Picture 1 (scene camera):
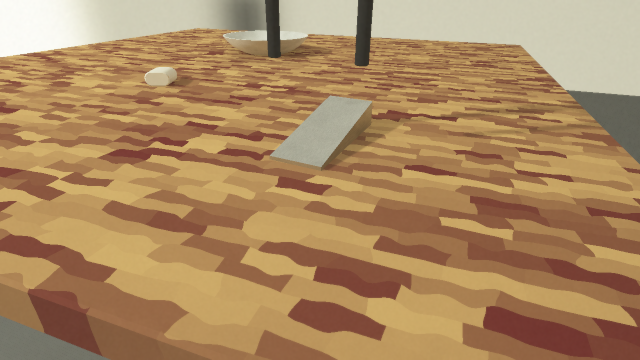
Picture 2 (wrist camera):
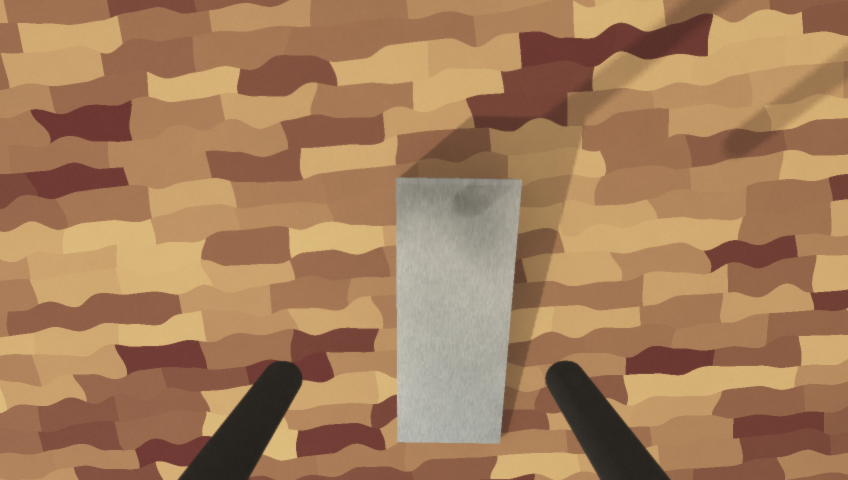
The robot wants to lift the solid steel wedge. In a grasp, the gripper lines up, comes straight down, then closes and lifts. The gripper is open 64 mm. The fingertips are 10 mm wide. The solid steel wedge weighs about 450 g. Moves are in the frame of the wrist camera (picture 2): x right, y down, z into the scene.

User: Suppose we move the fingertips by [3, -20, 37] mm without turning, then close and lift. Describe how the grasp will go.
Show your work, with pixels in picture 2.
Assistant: Open fingertips: [338, 287] and [524, 287]
Their height above the table: 23 mm
Way in: clear.
Between the pads: nothing. They close 6 mm short of it.
Answer: The fingers miss it, and close on air.

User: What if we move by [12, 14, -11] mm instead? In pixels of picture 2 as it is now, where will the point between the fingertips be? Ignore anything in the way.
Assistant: [472, 446]

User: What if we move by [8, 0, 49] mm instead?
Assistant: [444, 338]

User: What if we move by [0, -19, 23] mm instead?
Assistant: [423, 294]

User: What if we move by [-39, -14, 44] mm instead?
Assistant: [315, 302]

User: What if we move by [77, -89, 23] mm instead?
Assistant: [668, 71]

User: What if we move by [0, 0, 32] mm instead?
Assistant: [423, 348]
